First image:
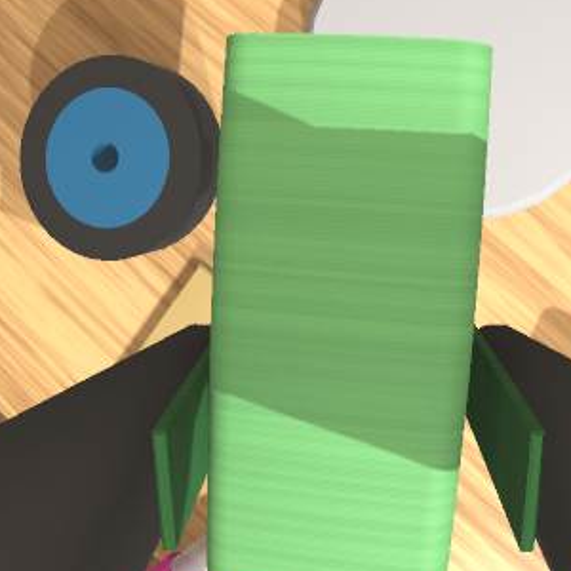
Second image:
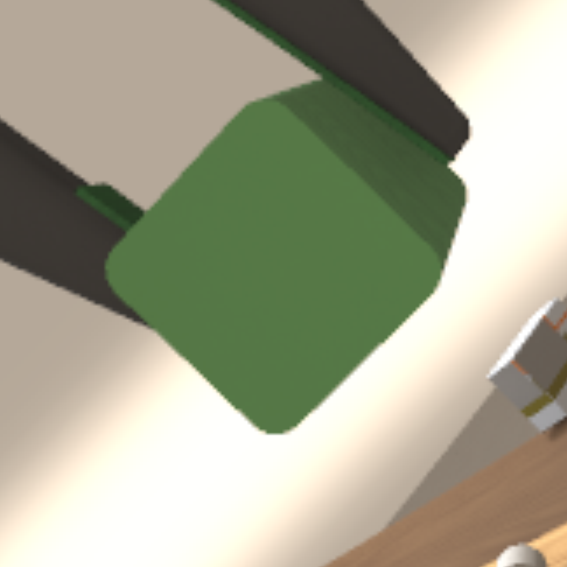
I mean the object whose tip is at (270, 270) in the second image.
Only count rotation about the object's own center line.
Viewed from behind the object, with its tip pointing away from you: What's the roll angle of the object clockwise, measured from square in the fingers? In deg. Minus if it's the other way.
-9
